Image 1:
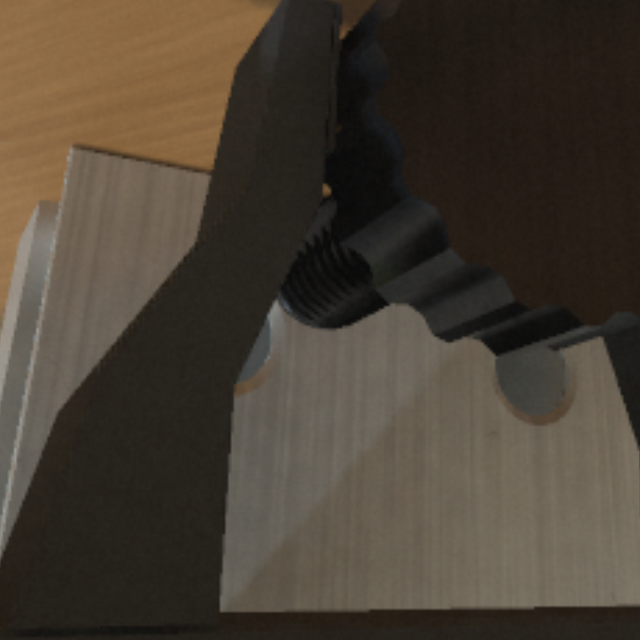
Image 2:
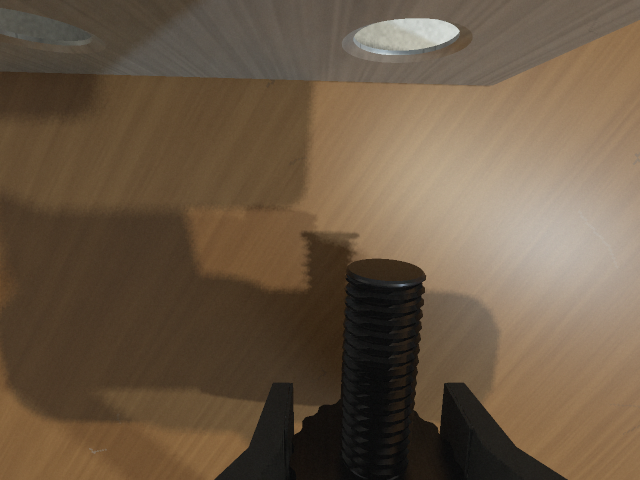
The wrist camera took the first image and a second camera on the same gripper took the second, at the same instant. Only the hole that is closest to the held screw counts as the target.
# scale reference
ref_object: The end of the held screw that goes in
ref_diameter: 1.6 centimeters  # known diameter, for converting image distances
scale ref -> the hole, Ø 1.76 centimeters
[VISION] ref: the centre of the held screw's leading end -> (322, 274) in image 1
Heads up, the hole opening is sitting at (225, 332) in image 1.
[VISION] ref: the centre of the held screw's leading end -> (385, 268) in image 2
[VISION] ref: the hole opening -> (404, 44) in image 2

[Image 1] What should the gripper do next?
Move the held screw 0.6 mm left. Then push it straight in.
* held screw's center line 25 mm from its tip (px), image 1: (405, 219)
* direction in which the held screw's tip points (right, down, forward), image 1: [-0.49, 0.37, 0.79]
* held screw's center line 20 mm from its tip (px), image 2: (379, 359)
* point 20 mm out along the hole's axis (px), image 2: (395, 163)
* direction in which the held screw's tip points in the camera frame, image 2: [0.02, -0.98, -0.22]
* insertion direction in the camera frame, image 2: [0.03, -0.97, -0.22]
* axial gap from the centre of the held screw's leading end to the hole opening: 40.2 mm
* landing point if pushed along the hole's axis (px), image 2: (401, 43)
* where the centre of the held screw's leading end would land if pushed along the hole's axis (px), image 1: (228, 334)

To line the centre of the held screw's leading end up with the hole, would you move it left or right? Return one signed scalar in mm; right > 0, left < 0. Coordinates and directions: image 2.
0.5
